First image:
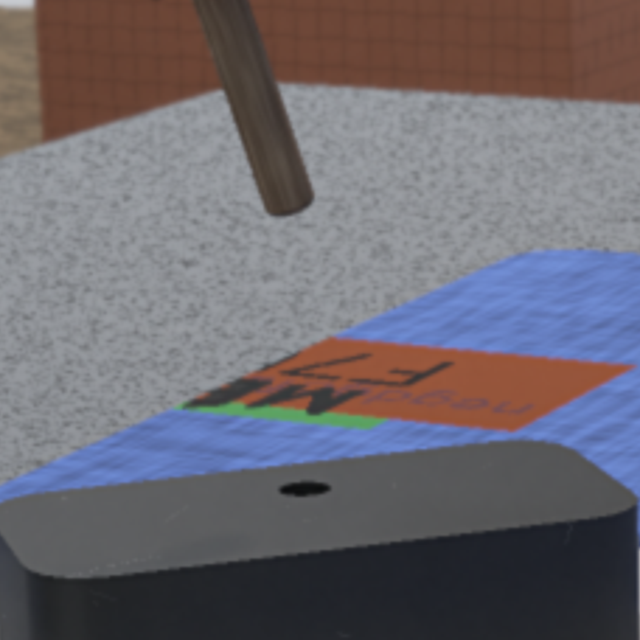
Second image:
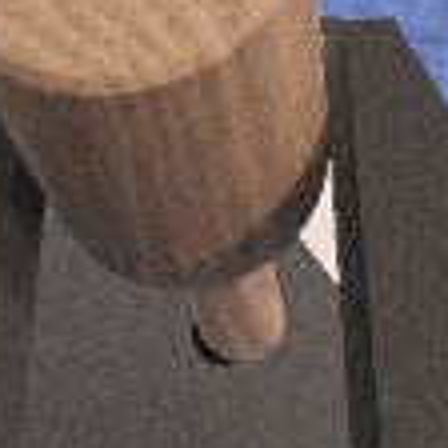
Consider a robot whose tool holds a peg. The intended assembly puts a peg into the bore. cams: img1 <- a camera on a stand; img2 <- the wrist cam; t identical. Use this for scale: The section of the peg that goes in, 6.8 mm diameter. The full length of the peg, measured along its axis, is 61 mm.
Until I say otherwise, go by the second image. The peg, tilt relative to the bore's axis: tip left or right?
right
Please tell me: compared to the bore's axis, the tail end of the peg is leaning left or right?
left
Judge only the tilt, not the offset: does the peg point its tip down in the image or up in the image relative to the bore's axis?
down
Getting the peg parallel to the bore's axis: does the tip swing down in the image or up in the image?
up
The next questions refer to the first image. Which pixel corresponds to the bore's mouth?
(304, 489)
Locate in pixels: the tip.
(292, 210)
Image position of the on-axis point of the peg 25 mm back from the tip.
(230, 30)
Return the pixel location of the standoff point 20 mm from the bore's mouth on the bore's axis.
(298, 342)
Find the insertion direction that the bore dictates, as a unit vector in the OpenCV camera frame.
[0.04, 0.96, 0.27]
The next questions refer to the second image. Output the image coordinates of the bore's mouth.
(224, 332)
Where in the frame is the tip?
(243, 323)
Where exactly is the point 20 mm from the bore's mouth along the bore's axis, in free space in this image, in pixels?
(233, 328)
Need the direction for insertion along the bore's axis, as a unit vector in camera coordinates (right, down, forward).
[-0.16, 0.23, 0.96]
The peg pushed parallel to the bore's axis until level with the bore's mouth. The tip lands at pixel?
(224, 332)
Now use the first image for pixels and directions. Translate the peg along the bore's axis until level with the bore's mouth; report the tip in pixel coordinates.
(304, 489)
